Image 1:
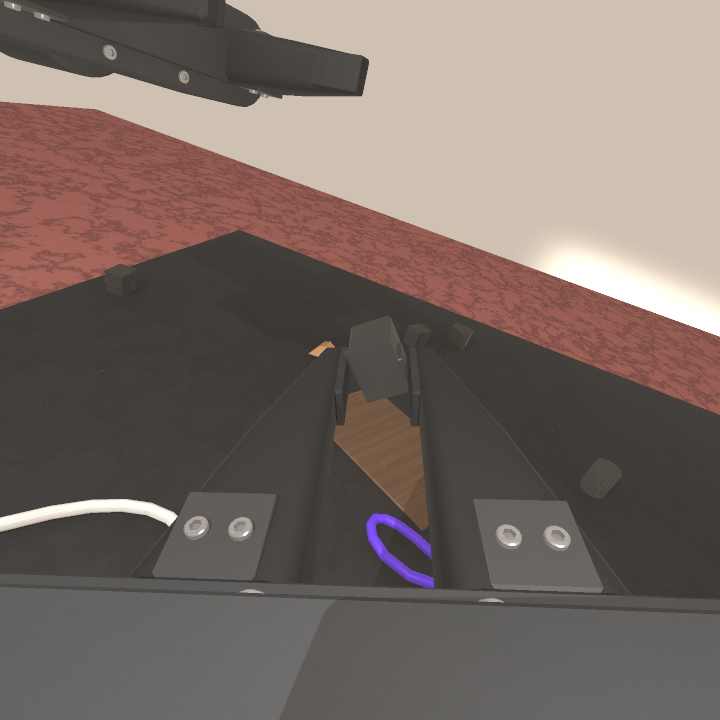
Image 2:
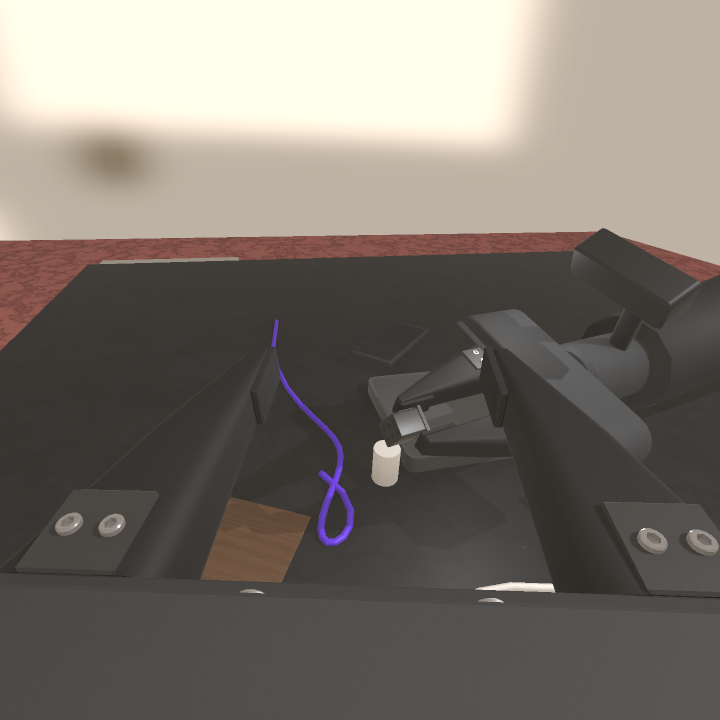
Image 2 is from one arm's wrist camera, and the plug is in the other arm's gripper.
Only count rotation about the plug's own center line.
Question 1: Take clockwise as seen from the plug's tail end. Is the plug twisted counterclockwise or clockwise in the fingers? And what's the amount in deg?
counterclockwise, 20°
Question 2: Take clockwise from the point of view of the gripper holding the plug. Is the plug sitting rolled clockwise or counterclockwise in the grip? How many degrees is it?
counterclockwise, 20°
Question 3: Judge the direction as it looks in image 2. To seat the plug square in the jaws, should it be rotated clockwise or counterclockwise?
counterclockwise
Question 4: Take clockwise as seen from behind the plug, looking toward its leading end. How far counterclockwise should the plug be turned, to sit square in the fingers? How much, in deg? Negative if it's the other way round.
-20
